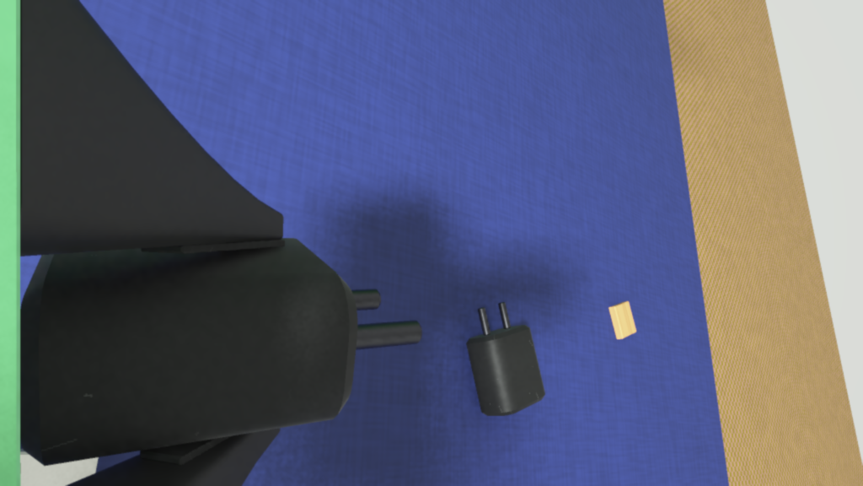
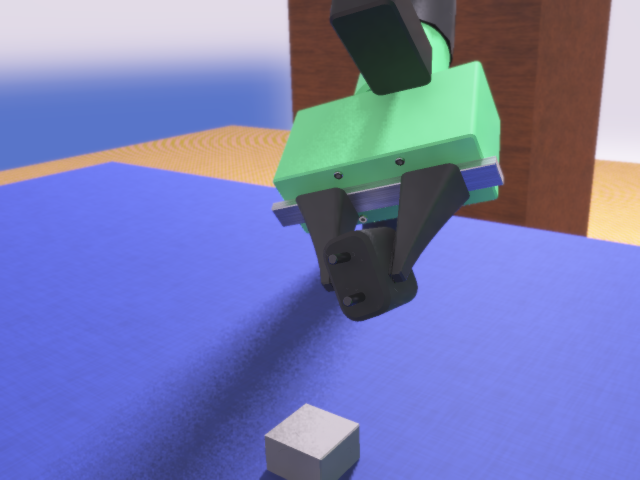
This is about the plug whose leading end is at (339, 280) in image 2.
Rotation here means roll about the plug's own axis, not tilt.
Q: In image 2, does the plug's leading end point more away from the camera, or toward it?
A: toward

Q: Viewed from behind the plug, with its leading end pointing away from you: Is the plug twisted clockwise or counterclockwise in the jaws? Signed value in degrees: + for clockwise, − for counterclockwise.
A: 11.1

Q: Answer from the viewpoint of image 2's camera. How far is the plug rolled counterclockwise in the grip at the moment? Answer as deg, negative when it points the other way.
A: 11.1
